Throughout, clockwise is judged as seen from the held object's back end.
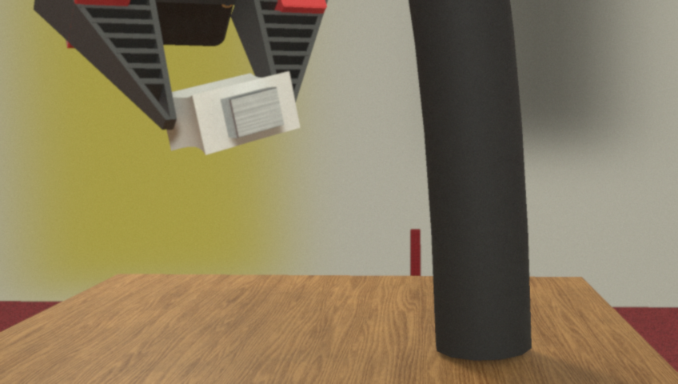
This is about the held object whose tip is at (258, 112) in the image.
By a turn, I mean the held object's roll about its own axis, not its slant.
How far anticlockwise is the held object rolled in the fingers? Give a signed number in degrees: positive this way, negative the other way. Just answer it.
-12.3

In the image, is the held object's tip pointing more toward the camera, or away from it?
toward
